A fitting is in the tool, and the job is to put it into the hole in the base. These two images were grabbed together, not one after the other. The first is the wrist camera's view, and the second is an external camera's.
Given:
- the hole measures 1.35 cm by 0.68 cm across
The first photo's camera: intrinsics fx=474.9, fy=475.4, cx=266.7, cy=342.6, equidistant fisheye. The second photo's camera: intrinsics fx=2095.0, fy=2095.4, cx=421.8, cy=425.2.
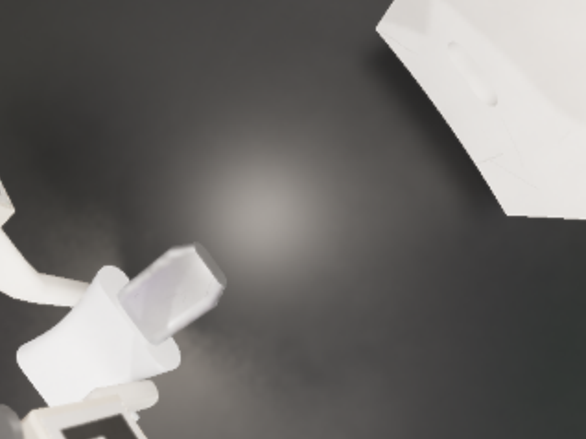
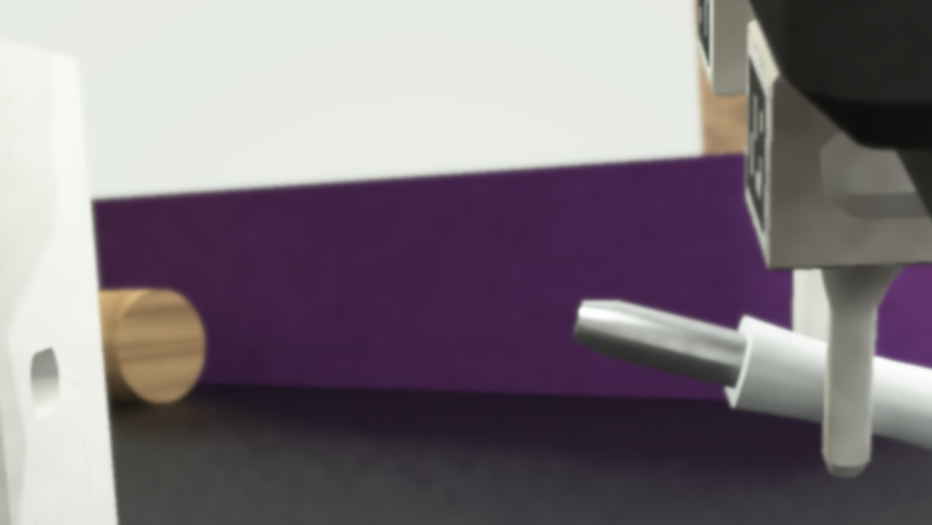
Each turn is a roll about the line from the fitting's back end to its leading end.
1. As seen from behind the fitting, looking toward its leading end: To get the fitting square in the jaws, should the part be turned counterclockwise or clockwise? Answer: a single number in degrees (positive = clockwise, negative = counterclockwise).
-17
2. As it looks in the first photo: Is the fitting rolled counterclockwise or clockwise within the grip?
counterclockwise
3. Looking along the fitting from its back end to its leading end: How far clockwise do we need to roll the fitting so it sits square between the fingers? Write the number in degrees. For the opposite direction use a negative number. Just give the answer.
-17
